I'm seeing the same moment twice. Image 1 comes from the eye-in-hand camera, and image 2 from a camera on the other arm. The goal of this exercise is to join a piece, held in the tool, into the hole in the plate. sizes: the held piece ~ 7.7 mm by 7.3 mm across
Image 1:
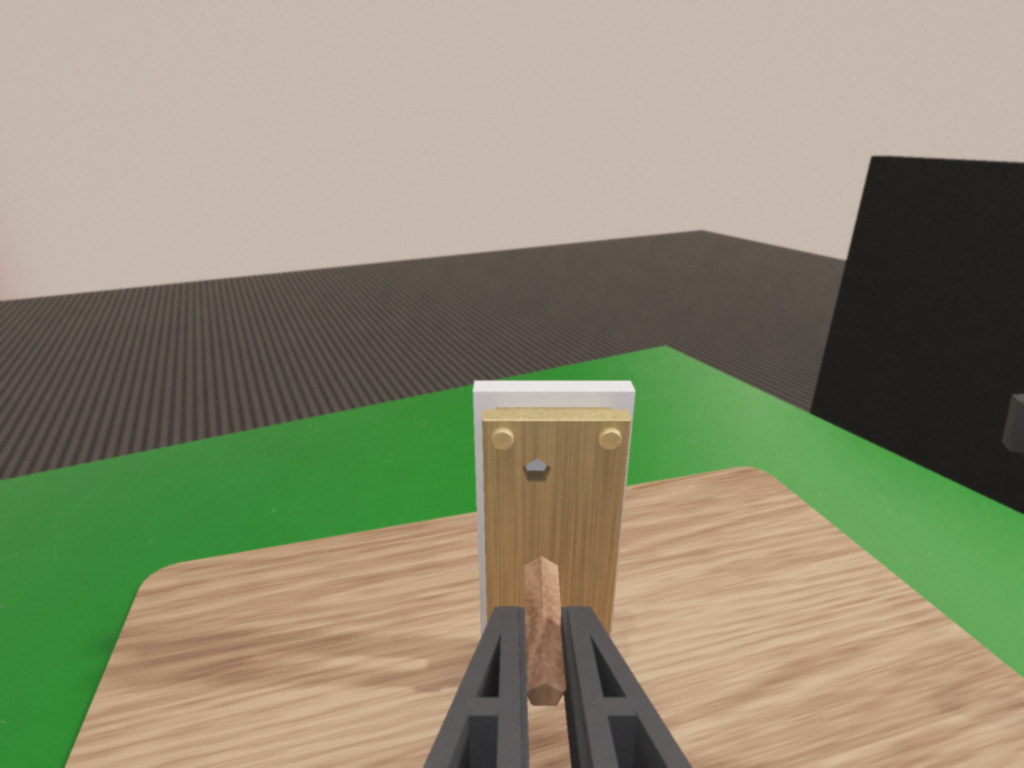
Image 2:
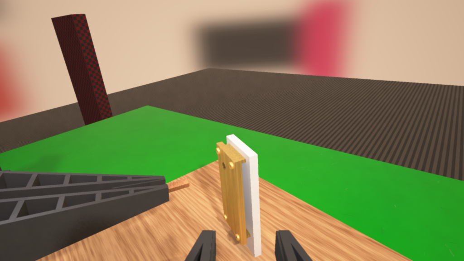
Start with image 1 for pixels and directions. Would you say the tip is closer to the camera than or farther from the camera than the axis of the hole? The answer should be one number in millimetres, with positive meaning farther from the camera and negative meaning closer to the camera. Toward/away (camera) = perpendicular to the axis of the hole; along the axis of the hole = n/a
5.0

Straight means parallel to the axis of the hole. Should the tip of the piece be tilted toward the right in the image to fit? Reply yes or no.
no
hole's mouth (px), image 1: (536, 471)
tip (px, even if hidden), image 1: (541, 568)
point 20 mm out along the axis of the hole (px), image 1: (539, 515)
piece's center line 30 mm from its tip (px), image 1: (544, 683)
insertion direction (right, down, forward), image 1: [0.00, -0.41, 0.91]
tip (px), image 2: (188, 181)
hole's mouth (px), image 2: (223, 166)
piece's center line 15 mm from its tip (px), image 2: (170, 187)
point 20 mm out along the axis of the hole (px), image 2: (202, 172)
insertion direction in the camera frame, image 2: [0.91, -0.22, 0.35]
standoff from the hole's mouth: 32.9 mm
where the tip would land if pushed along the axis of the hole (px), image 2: (224, 171)
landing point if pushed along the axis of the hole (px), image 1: (535, 486)

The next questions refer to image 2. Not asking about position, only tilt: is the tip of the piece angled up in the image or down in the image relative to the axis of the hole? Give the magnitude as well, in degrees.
down, 0.2°
